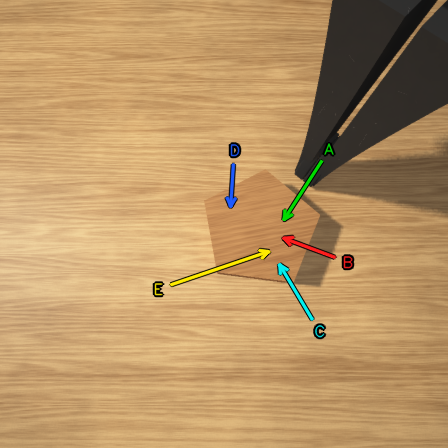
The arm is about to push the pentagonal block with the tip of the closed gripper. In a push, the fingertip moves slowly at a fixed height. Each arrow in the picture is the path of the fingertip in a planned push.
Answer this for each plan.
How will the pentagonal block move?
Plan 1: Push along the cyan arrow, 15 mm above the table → It slides along with almost no turn.
